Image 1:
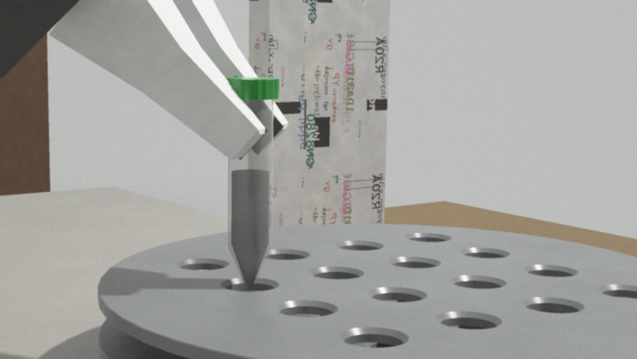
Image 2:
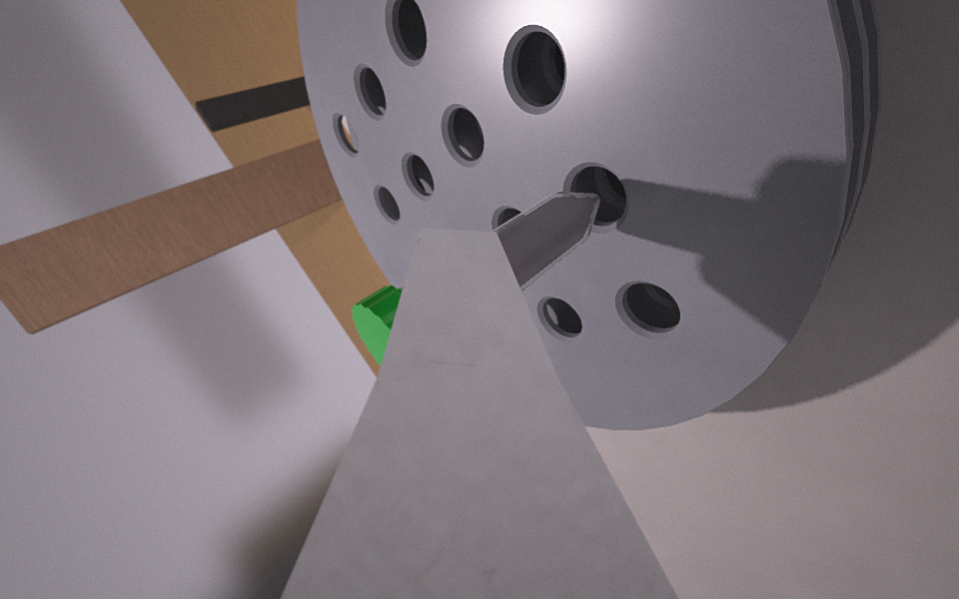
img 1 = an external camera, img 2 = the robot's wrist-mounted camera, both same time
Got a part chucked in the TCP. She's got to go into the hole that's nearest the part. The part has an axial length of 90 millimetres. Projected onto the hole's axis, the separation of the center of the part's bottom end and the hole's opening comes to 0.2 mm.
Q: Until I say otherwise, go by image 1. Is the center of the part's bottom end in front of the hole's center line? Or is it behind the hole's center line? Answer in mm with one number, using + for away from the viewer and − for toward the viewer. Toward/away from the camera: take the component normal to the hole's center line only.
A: 0.2
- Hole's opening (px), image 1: (249, 284)
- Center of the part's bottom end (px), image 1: (249, 284)
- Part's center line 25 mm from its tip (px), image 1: (249, 227)
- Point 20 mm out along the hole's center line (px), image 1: (250, 239)
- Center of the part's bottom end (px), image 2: (593, 200)
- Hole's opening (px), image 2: (593, 199)
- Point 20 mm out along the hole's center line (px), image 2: (560, 222)
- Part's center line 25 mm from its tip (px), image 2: (551, 230)
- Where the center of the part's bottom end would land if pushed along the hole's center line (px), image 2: (594, 199)
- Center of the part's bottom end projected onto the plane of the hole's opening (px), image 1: (249, 284)
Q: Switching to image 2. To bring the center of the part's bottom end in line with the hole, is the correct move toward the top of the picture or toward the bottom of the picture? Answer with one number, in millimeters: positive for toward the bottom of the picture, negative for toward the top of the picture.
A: -0.2
